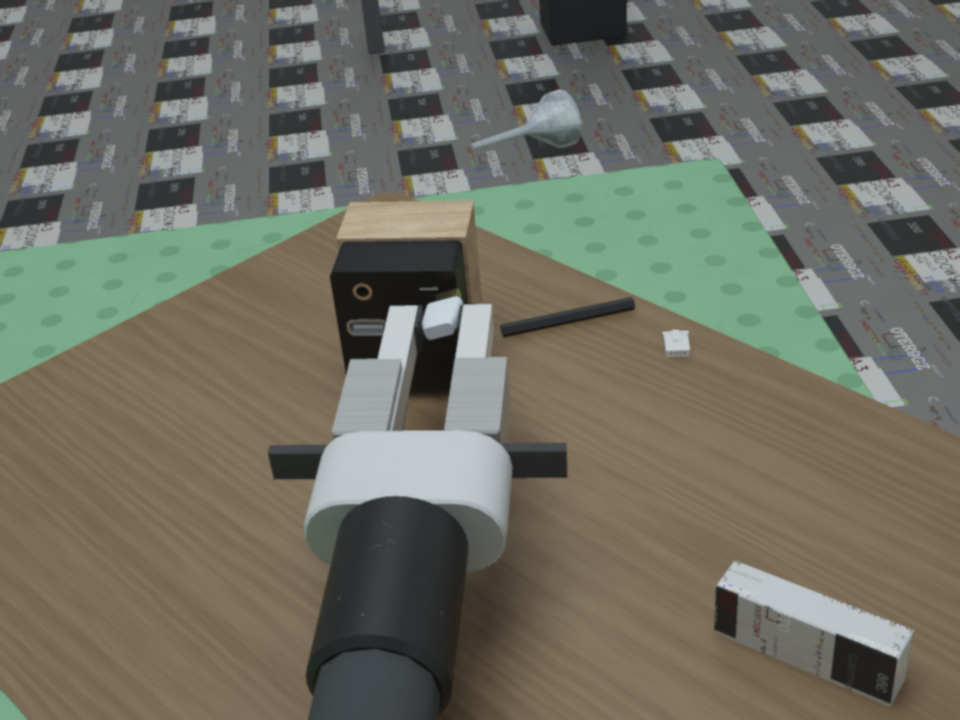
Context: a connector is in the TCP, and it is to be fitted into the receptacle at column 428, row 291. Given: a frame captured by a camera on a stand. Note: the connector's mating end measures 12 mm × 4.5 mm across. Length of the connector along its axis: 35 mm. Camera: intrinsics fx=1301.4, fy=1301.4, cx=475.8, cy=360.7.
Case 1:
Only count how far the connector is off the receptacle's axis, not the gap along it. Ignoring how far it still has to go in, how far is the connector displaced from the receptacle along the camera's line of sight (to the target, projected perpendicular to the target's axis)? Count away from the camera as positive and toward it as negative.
-6.2 mm
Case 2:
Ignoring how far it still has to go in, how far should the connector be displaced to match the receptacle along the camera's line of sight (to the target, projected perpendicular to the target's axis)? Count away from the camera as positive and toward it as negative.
+6.2 mm
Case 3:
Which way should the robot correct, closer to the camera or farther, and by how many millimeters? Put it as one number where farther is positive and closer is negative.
+6.2 mm
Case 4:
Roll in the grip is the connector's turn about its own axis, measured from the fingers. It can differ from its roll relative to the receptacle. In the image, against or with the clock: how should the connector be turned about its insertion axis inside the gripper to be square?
with the clock
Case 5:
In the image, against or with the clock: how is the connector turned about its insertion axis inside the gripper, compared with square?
against the clock
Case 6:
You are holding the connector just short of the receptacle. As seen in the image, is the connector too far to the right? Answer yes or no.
Yes
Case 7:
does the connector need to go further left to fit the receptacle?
yes
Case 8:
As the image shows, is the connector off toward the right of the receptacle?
Yes
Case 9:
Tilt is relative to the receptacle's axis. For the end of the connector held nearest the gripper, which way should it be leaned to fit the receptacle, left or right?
right
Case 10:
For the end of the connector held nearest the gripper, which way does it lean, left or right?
left
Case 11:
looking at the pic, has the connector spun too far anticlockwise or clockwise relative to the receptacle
anticlockwise
